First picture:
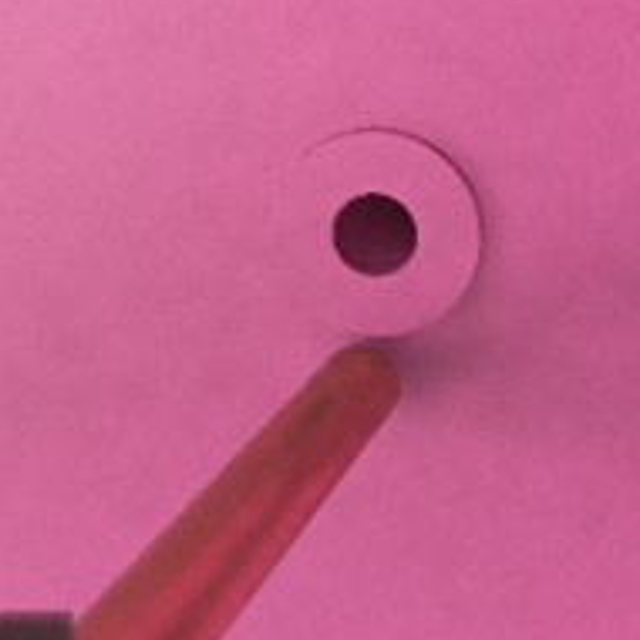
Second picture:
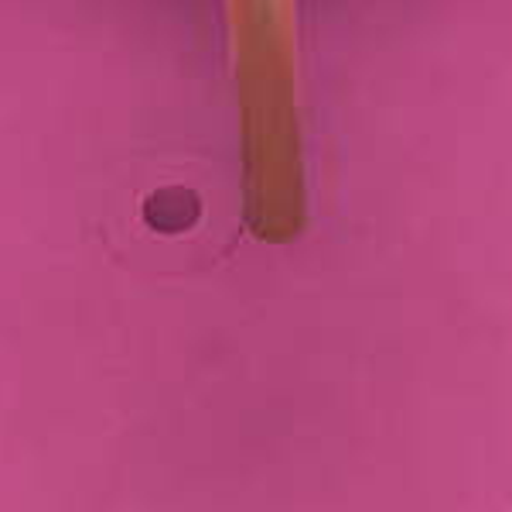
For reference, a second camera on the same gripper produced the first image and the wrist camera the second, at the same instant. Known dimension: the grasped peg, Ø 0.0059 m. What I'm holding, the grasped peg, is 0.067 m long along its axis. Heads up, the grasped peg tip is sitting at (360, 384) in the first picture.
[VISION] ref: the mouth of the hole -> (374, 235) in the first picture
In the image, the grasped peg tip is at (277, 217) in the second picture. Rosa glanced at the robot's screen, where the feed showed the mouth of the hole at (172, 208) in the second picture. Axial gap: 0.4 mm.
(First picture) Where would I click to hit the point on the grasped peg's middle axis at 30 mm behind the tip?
(159, 621)
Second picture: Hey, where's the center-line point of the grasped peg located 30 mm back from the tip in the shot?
(261, 20)
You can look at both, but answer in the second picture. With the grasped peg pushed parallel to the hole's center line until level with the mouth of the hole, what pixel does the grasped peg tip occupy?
(277, 220)
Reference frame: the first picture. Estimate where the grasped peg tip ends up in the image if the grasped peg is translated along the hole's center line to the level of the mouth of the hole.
(362, 381)
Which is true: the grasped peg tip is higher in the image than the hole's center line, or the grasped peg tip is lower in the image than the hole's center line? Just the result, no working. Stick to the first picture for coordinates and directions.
lower
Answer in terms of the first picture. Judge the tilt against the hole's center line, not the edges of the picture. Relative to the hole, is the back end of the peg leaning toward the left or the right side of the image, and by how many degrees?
Toward the left side, 6 degrees
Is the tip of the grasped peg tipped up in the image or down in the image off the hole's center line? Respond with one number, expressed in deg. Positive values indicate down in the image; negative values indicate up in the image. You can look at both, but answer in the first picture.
+1
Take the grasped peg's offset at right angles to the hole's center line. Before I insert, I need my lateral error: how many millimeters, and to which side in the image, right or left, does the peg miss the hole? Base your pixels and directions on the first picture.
1.2 mm, left
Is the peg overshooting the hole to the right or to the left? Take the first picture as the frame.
left
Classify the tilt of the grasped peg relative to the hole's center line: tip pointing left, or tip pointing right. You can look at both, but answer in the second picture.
right
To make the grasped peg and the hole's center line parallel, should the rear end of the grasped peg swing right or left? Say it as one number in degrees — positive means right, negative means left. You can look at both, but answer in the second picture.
+2
